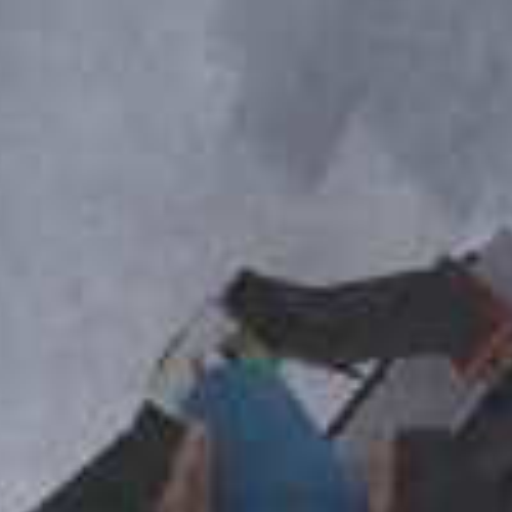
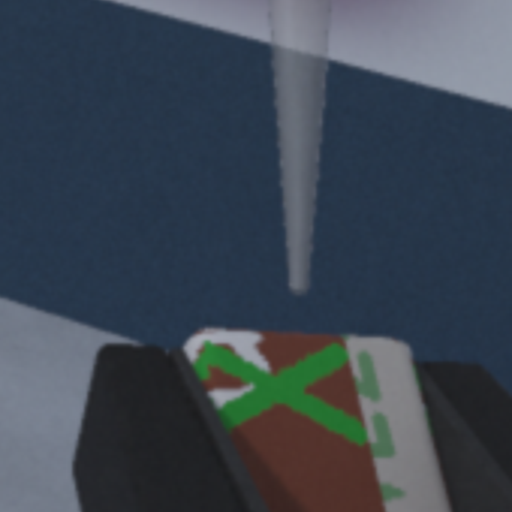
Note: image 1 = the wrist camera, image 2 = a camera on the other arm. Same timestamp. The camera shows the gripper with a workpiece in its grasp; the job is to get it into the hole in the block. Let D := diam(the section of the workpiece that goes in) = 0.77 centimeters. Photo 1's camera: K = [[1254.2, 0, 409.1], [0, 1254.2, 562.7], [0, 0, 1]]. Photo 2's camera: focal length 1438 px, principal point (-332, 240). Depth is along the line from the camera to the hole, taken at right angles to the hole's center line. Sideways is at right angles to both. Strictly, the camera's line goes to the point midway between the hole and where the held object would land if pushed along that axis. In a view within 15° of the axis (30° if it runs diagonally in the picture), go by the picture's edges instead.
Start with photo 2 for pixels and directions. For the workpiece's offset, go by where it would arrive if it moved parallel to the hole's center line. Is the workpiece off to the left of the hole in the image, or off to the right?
It's off to the right.
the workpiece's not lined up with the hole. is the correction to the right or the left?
to the left
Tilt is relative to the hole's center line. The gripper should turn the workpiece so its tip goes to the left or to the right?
So the tip goes to the right.
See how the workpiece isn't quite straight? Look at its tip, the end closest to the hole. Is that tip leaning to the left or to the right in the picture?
Left
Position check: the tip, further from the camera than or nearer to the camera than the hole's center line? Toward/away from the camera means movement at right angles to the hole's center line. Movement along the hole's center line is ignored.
further
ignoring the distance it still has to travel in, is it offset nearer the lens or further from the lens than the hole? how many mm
further from the lens, 6 mm
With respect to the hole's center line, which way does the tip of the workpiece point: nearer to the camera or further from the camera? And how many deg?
7.4 degrees further
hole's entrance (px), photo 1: (217, 370)
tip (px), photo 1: (206, 344)
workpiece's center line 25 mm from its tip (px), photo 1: (223, 379)
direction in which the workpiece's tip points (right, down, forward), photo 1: [-0.24, -0.35, 0.91]
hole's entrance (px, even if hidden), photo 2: (284, 378)
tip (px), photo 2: (298, 291)
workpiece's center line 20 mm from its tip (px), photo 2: (299, 110)
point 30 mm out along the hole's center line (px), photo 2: (229, 117)
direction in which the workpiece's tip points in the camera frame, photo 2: [-0.17, 0.91, -0.37]
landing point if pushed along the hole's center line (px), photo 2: (323, 401)
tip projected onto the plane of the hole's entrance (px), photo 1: (216, 332)
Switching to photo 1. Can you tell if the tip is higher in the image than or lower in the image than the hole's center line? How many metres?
0.006 m higher
